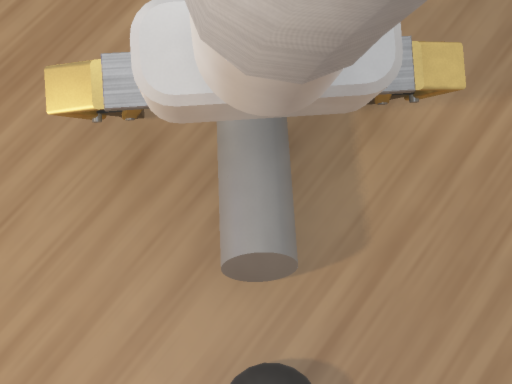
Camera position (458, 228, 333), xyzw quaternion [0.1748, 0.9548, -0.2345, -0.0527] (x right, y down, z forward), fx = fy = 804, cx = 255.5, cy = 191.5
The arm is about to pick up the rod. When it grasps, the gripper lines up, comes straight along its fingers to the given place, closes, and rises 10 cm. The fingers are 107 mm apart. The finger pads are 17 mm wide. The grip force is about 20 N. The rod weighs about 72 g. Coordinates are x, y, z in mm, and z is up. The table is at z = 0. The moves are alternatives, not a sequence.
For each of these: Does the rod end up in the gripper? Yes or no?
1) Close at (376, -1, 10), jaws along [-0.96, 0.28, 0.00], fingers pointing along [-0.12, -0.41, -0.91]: No
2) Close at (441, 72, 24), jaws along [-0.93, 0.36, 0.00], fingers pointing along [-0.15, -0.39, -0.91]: No
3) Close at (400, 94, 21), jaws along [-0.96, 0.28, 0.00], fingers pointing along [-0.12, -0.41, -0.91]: Yes
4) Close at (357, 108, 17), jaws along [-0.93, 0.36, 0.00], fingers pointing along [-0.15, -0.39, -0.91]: No
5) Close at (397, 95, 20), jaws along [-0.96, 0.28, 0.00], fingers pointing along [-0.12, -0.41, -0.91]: Yes
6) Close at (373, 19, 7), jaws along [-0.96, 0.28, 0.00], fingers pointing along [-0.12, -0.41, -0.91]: Yes
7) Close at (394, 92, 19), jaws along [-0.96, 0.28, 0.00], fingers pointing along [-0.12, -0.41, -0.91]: Yes
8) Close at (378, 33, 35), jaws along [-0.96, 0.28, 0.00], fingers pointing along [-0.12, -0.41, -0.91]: No
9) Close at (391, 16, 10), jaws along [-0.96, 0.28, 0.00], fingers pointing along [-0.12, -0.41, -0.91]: Yes
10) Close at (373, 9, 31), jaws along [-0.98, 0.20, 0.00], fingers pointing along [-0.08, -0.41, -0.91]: No
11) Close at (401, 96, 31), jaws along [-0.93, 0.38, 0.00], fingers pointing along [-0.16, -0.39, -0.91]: No
